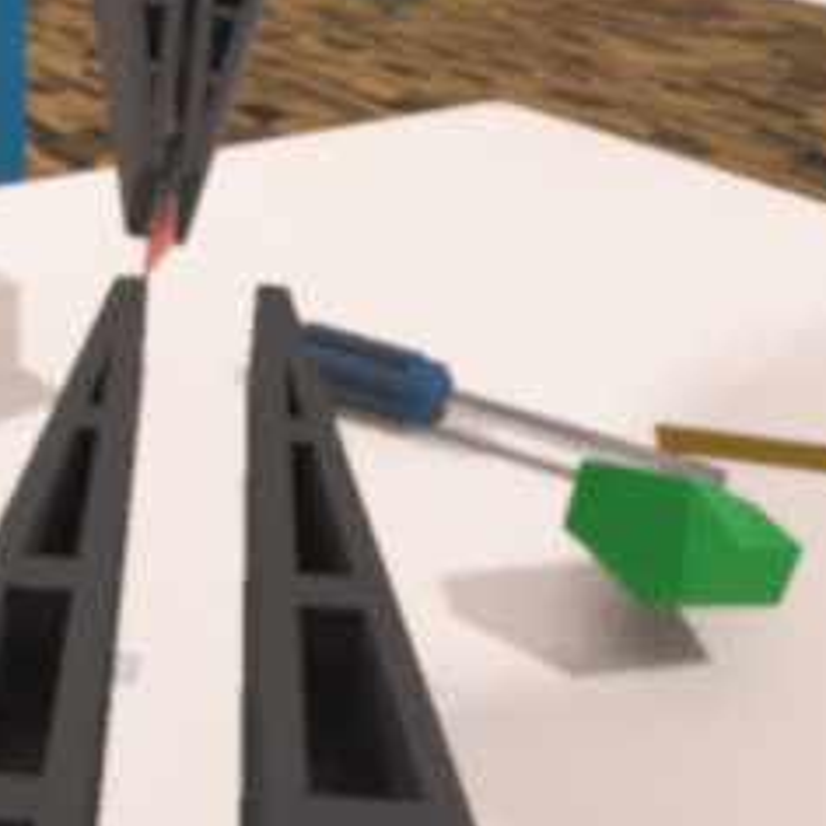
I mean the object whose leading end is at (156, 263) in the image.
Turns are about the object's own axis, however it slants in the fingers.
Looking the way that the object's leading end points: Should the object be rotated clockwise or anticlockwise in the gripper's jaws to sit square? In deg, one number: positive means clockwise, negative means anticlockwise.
+19.9
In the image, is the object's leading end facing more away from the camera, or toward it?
Toward
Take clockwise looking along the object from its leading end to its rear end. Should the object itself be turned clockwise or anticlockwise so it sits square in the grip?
Anticlockwise
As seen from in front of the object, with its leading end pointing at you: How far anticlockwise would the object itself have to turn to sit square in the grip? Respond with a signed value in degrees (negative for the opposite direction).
+19.9
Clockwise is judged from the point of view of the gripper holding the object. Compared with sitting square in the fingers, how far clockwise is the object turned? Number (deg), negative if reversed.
-19.9
